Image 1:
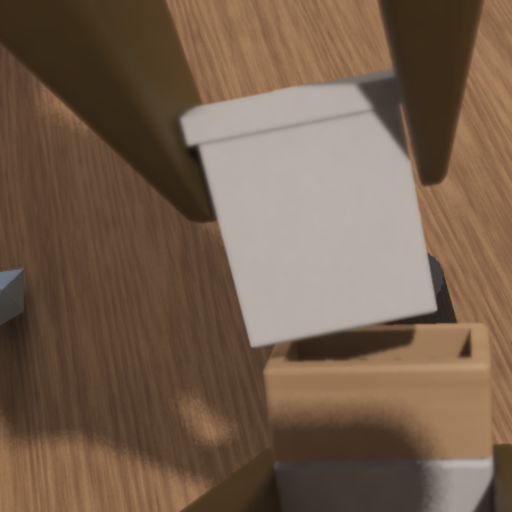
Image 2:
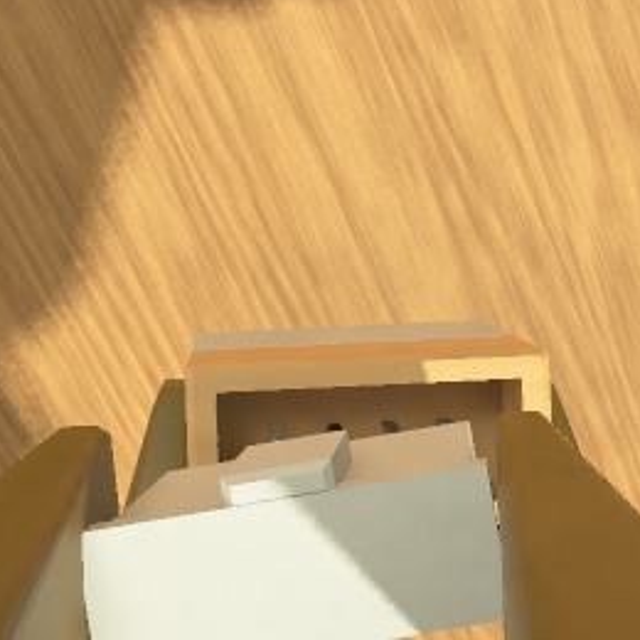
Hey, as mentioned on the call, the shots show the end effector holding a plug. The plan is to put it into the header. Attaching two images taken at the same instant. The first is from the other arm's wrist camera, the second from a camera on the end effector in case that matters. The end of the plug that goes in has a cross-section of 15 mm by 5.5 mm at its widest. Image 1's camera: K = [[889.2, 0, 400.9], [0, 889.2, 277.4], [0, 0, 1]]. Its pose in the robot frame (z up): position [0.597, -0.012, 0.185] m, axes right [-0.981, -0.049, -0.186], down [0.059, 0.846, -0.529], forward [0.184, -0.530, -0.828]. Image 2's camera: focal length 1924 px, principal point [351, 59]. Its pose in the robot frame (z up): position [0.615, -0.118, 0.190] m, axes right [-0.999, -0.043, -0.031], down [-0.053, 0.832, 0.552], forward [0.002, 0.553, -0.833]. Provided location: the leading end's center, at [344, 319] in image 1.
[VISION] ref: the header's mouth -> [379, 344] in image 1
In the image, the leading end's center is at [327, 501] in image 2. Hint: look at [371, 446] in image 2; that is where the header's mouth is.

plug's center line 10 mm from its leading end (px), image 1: [319, 203]
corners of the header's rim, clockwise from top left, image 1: [295, 332], [470, 327], [471, 357], [282, 362]
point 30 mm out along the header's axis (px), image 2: [437, 553]
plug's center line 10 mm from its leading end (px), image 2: [310, 537]
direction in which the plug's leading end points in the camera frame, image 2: [0.06, 0.07, 1.00]
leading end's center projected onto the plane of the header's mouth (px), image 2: [324, 491]
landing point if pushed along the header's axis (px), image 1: [347, 355]
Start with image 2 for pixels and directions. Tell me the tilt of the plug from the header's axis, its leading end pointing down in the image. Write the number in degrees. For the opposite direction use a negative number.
0
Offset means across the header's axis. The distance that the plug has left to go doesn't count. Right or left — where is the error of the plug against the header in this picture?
Left
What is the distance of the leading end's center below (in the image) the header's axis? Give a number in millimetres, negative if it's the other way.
+2.2
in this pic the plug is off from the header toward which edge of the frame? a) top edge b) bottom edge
b
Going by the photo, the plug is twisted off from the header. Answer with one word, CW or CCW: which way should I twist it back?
CW
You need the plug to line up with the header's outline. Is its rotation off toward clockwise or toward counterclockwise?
It's off toward counterclockwise.
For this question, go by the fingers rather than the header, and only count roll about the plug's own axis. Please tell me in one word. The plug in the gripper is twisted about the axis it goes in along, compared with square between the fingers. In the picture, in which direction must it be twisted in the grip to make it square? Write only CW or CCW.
CW
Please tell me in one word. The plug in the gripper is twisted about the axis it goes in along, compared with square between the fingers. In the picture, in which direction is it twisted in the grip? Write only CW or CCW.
CCW
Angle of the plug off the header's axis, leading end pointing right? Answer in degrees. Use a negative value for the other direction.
+7
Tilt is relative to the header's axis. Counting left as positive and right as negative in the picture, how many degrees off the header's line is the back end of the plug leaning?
7°
